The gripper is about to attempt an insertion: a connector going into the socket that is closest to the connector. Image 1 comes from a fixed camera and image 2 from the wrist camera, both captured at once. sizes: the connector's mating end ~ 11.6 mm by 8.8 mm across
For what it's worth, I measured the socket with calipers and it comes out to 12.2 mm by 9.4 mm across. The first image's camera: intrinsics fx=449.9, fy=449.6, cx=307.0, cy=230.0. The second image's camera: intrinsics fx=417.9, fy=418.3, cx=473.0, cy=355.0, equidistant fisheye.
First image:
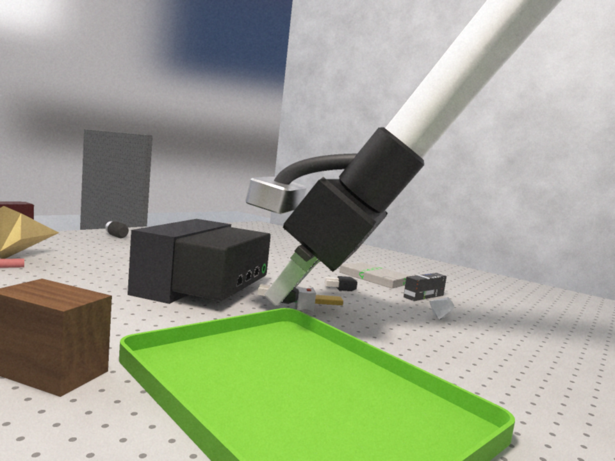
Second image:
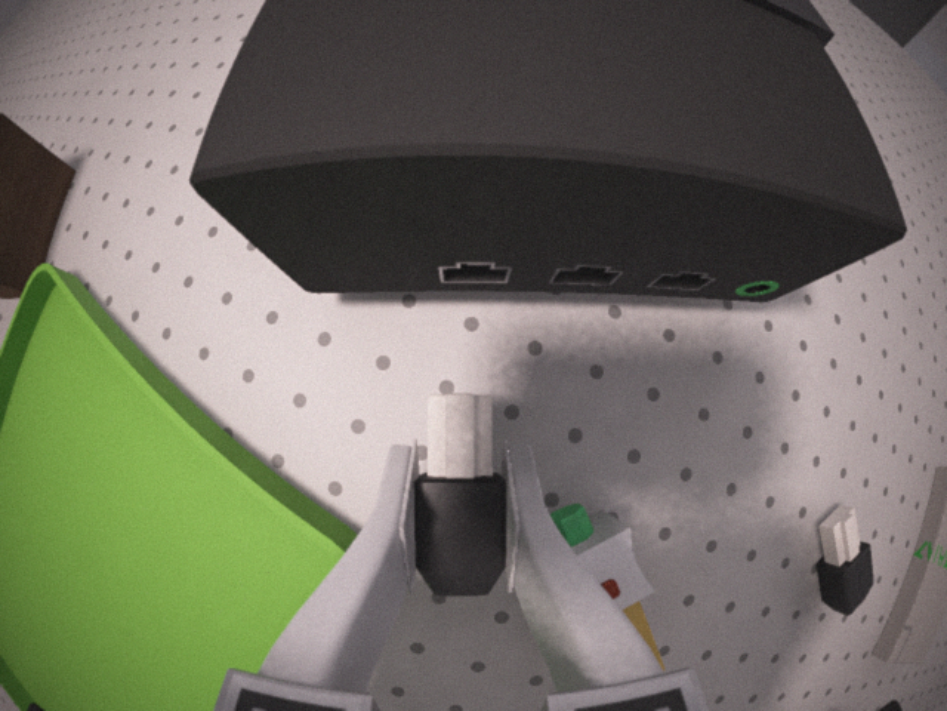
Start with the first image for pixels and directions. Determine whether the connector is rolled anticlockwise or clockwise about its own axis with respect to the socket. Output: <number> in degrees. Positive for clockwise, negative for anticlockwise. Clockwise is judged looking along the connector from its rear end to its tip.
0
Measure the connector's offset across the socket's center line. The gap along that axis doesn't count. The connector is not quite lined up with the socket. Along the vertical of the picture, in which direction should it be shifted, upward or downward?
Upward
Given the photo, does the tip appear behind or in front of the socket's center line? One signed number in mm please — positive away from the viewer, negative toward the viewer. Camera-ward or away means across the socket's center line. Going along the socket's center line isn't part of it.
-1.6
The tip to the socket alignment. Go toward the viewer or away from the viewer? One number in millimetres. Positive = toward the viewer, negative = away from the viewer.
-1.6
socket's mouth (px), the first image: (239, 281)
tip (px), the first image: (260, 289)
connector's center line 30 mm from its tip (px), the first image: (289, 294)
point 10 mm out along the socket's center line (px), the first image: (249, 283)
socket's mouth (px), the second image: (474, 275)
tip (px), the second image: (460, 396)
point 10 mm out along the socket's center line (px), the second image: (475, 325)
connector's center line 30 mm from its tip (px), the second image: (460, 552)
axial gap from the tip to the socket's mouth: 22.8 mm
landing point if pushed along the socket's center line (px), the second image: (460, 281)
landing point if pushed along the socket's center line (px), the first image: (238, 285)
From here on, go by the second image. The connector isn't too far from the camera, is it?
Yes, it is.
